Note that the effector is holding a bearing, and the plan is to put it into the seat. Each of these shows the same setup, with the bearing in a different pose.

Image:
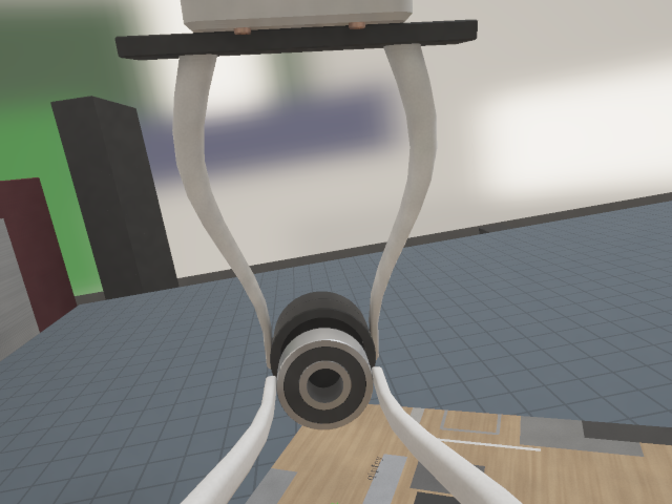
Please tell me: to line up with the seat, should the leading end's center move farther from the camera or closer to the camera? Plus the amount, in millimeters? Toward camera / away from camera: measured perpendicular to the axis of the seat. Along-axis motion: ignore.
0.1 mm closer
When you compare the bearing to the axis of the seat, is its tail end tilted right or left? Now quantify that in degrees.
0°
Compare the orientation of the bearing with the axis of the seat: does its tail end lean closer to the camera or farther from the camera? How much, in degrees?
0°

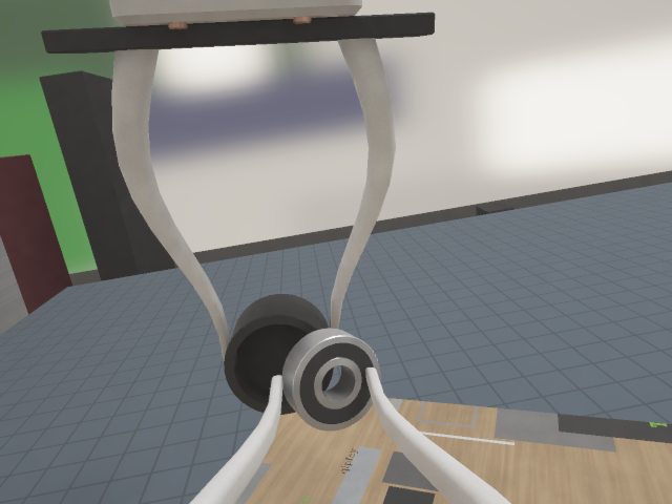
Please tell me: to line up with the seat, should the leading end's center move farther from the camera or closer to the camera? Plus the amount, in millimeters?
0.6 mm farther
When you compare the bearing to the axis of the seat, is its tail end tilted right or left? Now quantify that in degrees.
20° right
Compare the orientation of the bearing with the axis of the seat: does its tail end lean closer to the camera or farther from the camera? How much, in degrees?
9° closer

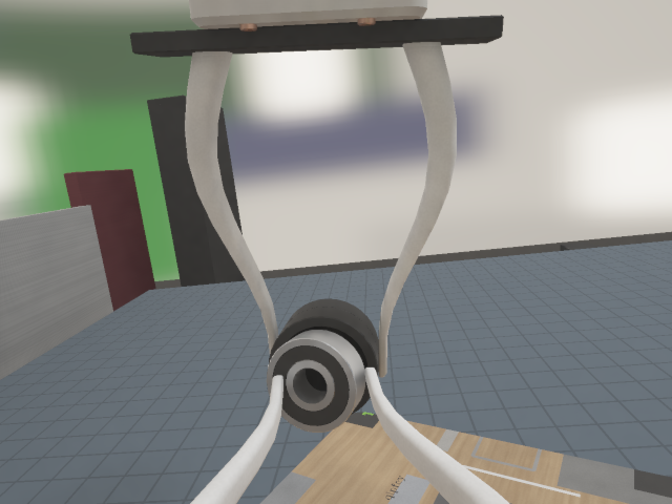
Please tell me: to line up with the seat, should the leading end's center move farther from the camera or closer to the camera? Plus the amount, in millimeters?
0.1 mm farther
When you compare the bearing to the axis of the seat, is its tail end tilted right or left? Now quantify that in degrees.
14° left

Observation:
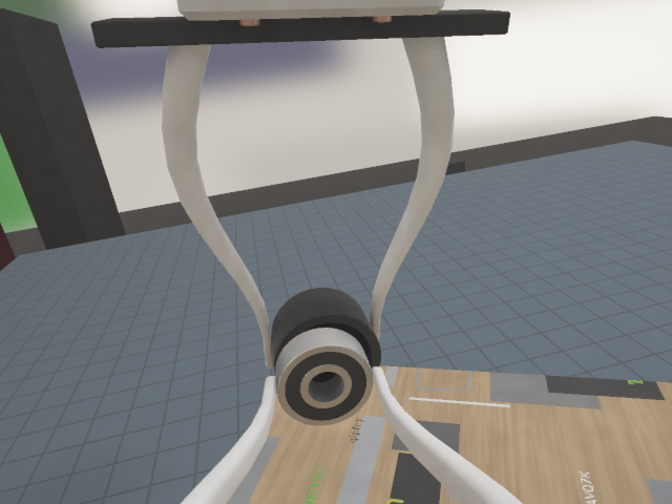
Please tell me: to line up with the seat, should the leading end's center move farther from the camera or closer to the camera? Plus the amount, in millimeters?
2.9 mm farther
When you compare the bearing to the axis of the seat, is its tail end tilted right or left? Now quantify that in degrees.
1° left
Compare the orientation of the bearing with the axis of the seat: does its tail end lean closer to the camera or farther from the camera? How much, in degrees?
2° farther

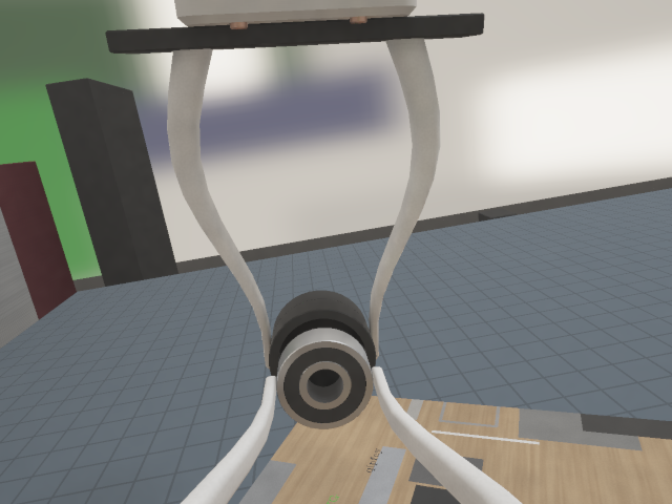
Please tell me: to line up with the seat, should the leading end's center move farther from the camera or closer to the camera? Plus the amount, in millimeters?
0.0 mm
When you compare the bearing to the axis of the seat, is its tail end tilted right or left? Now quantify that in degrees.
0°
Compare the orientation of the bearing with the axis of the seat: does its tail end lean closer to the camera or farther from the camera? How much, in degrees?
0°

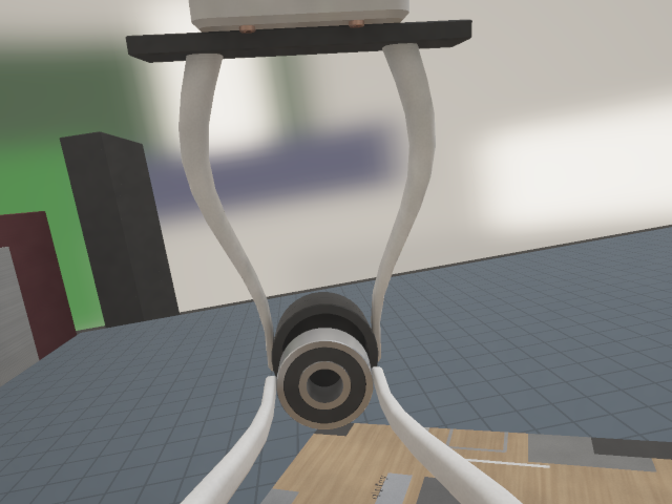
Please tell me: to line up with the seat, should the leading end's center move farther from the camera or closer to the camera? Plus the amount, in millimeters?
2.0 mm closer
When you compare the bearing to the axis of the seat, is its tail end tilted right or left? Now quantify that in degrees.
2° left
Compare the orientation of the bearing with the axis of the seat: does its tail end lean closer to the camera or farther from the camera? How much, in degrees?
6° farther

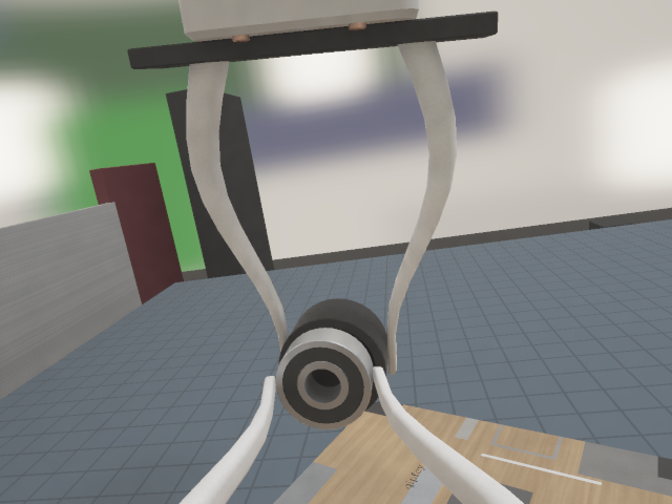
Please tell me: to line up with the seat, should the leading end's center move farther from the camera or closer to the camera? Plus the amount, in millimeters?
2.4 mm farther
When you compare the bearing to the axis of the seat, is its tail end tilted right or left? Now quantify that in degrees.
0°
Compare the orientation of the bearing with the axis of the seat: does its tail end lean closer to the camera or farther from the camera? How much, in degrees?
0°

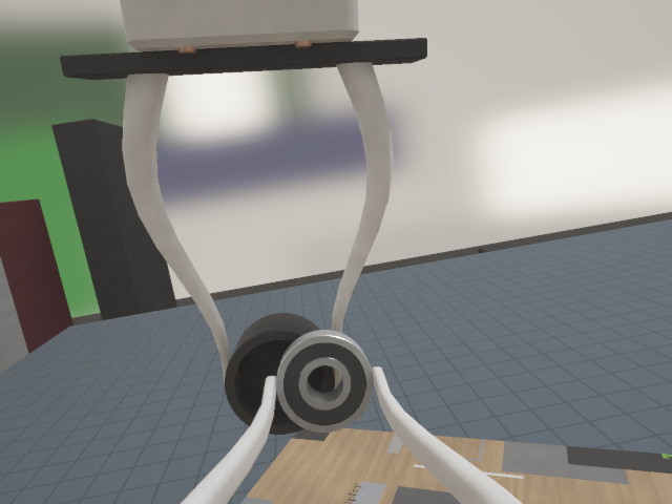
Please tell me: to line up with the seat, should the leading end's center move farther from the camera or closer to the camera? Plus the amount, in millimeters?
5.4 mm farther
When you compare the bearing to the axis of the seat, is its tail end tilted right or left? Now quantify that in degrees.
1° left
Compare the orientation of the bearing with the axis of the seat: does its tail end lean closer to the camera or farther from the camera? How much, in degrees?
8° closer
